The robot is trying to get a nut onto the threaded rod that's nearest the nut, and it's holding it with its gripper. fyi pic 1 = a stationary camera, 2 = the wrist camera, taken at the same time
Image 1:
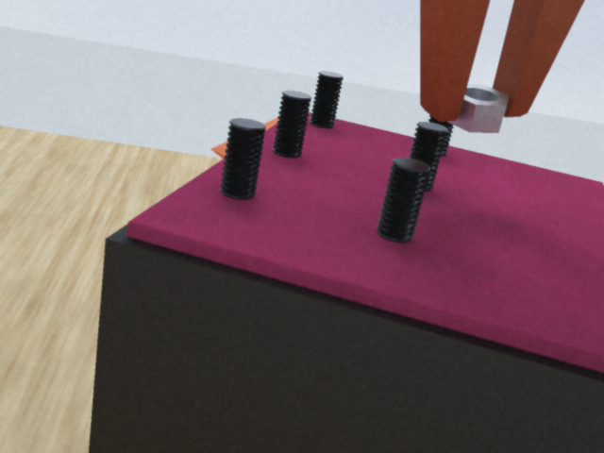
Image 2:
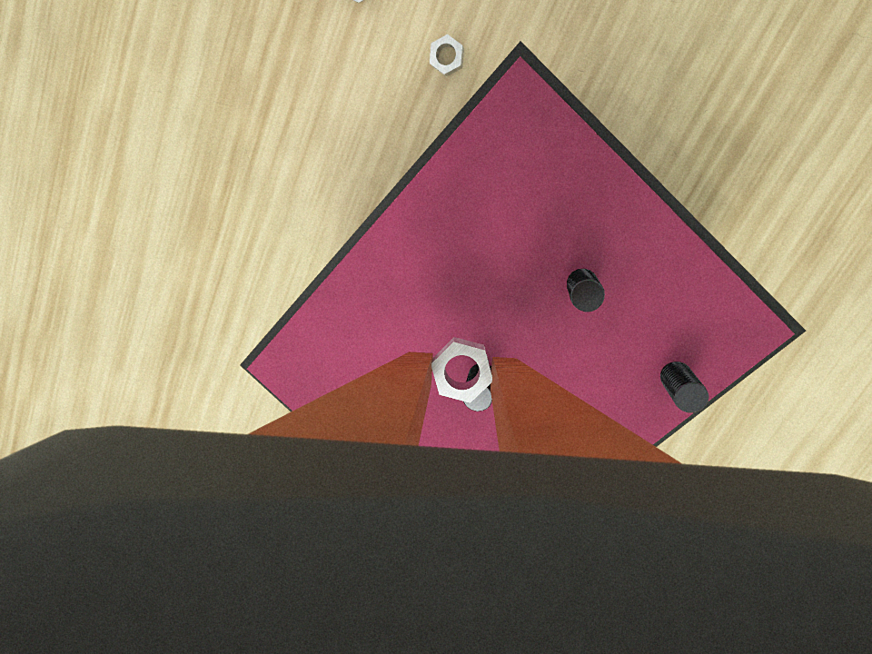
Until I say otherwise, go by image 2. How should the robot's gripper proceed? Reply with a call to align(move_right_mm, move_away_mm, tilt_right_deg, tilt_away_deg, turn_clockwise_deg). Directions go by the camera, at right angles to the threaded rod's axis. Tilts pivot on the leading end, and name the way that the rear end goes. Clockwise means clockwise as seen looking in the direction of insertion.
align(7.1, 10.7, -4, 8, 0)
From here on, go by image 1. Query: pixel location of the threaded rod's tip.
(432, 126)
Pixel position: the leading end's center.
(472, 121)
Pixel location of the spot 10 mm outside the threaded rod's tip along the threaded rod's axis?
(440, 94)
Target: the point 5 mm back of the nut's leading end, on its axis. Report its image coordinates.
(477, 105)
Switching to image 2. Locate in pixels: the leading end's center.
(462, 365)
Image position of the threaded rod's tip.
(477, 397)
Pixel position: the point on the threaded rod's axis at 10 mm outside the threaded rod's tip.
(474, 410)
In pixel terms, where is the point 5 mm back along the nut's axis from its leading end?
(462, 369)
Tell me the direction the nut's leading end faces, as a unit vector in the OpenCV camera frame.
[0.05, -0.16, 0.99]
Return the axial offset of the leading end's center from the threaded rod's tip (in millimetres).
5.3
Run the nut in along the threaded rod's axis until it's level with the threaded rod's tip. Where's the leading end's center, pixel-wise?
(464, 360)
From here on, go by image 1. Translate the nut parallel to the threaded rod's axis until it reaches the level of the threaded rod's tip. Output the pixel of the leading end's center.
(468, 139)
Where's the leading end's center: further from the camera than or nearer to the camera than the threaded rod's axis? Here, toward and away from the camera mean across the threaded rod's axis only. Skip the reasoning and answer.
Nearer
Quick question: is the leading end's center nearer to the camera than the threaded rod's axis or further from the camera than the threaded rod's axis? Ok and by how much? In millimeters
6.3 mm nearer
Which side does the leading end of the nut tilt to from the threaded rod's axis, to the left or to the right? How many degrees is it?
0°
